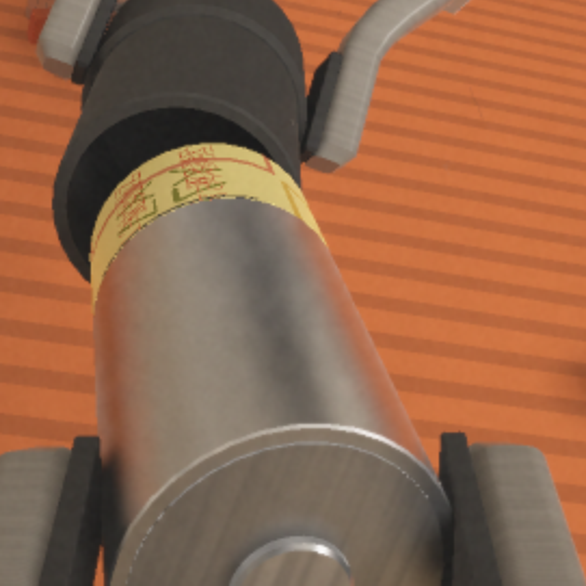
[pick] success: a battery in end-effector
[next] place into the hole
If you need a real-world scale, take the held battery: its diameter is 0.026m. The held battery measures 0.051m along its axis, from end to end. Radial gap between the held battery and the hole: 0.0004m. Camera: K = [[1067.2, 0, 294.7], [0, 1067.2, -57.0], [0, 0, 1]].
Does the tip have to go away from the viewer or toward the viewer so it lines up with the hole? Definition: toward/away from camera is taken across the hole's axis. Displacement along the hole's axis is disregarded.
Toward
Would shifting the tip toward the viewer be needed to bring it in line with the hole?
Yes
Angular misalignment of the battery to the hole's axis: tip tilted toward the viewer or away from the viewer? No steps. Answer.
Away
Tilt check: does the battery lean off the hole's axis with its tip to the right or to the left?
Left
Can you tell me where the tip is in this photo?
[203, 246]
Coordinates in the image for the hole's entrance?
[177, 209]
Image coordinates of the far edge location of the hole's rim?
[164, 306]
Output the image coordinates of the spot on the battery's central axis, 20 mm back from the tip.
[228, 345]
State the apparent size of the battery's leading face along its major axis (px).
226
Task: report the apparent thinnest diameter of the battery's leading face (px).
199
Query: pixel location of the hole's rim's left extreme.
[67, 195]
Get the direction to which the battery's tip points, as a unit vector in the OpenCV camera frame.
[-0.20, -0.22, 0.95]
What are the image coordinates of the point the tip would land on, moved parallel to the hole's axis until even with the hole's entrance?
[206, 223]
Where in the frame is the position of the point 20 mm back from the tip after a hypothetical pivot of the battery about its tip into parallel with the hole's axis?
[191, 354]
